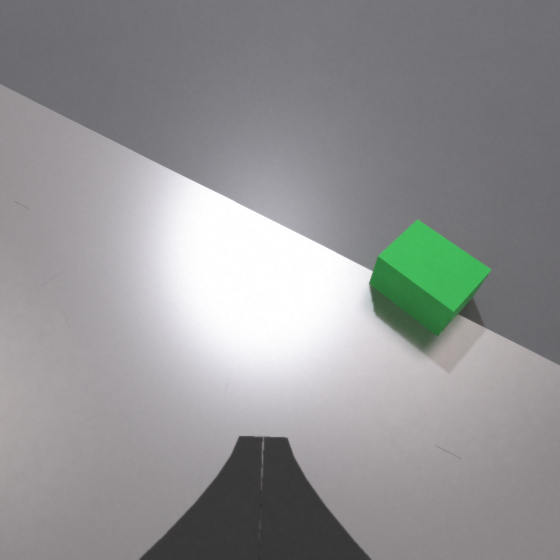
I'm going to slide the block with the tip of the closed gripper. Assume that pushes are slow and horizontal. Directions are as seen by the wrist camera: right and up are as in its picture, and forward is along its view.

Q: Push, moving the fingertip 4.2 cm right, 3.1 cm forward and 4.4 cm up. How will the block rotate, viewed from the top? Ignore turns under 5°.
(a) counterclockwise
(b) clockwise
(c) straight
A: b

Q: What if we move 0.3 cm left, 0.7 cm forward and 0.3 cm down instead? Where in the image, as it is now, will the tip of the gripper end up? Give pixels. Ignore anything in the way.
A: [251, 447]
